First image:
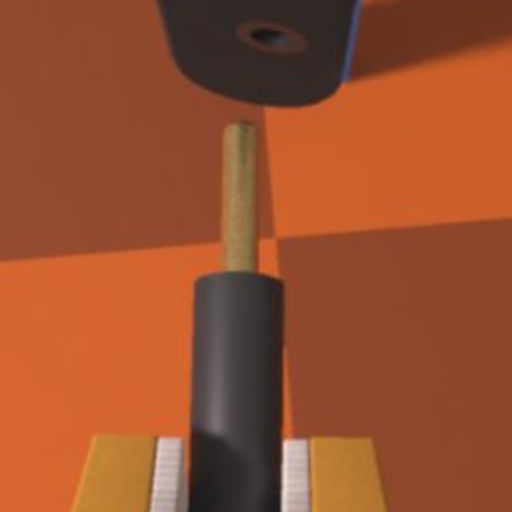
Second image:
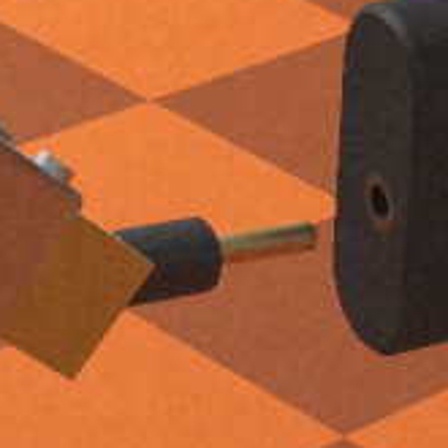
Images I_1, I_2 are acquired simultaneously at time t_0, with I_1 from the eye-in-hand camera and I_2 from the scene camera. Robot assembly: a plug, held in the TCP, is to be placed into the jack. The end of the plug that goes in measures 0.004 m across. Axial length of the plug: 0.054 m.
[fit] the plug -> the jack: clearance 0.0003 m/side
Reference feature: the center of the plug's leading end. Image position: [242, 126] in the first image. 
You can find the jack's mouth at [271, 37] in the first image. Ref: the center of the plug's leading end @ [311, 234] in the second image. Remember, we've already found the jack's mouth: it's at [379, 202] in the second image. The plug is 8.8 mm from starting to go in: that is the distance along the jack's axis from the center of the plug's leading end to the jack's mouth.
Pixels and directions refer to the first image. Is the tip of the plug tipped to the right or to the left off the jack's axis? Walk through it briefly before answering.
Tip at [242, 126]
30 mm back along its center line: [237, 396]
If it were straight, that would be at [190, 396]
The difference has a component of 45.0 px to the right
At about 9.53 px/mm, that's 45.0 / 9.53 = 4.7 mm
Its tail end leans asin(4.7 / 30) = 9° that way, so its tip points to the left
Answer: Left
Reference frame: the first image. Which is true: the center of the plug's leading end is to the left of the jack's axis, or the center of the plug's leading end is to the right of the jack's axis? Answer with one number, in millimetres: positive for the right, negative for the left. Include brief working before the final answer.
Tip at [242, 126], jack at [271, 37]
Gap along the axis ≈ 8.8 mm
Pushed straight in, it lands at [257, 48]
Its miss has a component of 12.1 px to the left
Scale that way ≈ 9.35 px/mm
Offset = 12.1 / 9.35 = 1.3 mm
Answer: -1.3
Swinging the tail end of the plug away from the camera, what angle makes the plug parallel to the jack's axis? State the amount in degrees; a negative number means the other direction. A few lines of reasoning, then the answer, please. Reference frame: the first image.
If it were straight, the plug would be seen about 73° from end-on
It's seen about 64° from end-on
Its tail end leans 73 - 64 = 9° nearer to the camera, so its tip points further from the camera
Answer: 9
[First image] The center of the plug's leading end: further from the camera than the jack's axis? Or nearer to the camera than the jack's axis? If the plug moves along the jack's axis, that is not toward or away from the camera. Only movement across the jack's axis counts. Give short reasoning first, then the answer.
The first image: tip at [242, 126], jack at [271, 37]
The second image: tip at [311, 234], jack at [379, 202]
Let g be the gap along the axis, d the offset away from the first image's camera, and s the offset to the right in the first image
s ≈ -1.3 mm
In the first image it looks 9.5 mm out along the axis: 0.93 g + 0.37 d = 9.5
In the second image it looks 2.3 mm across the axis (down is positive): 0.81 d + 0.59 s = 2.3
Solving: g = 8.7 mm, d = 3.8 mm
Answer: Further
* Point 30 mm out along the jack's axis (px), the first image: [218, 314]
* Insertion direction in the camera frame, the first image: [0.18, -0.98, 0.05]
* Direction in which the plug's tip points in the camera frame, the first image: [0.02, -0.98, 0.19]
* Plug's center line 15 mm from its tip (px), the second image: [218, 251]
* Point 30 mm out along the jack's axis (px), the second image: [167, 245]
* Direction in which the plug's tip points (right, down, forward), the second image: [0.72, -0.12, 0.68]
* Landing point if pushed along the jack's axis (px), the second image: [371, 222]
